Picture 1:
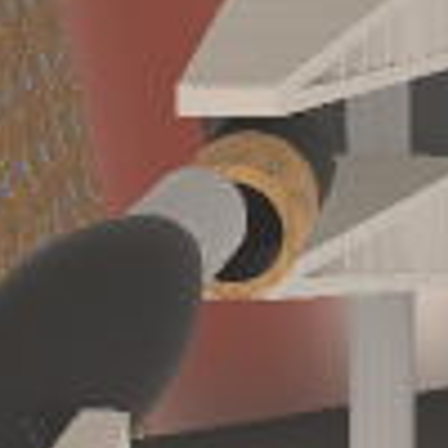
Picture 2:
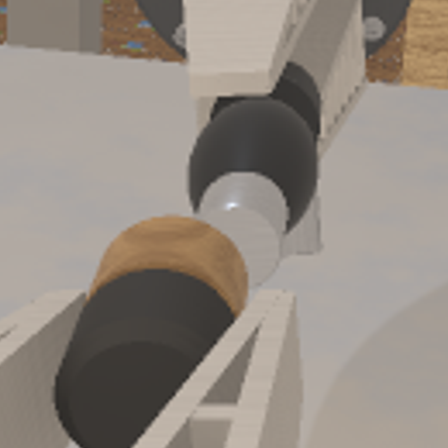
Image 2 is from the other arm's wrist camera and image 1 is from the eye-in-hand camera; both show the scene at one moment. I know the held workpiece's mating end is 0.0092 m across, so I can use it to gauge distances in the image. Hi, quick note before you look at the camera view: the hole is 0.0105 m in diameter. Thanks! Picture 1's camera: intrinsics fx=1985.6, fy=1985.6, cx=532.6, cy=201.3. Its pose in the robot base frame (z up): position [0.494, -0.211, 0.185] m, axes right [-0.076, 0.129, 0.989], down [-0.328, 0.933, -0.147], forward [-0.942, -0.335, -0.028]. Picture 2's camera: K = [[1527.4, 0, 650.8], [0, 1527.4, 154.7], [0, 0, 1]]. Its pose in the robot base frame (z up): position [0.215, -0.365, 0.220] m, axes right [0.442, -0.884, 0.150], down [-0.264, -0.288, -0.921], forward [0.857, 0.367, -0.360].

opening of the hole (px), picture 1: x=230, y=232
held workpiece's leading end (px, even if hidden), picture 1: x=199, y=213
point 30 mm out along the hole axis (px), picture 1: x=158, y=349
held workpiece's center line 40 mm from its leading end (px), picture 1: x=39, y=385
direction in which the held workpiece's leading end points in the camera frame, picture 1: [0.13, -0.31, 0.94]
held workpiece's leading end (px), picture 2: x=234, y=249
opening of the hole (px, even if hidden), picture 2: x=173, y=283
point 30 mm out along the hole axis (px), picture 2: x=201, y=178
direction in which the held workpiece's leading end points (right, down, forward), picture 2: [0.19, 0.24, -0.95]
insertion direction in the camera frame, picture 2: [0.19, 0.32, -0.93]
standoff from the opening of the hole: 9.4 mm
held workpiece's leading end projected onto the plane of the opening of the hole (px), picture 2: x=228, y=286
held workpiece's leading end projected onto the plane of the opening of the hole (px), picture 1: x=220, y=183
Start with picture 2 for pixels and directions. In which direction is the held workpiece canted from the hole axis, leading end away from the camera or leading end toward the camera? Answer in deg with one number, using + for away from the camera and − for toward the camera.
-4
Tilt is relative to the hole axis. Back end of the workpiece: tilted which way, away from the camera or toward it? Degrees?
Away from the camera, 4°
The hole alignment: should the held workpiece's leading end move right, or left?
left
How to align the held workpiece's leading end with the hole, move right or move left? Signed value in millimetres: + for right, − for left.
-4.9
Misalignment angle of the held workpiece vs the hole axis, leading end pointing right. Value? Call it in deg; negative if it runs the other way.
-1
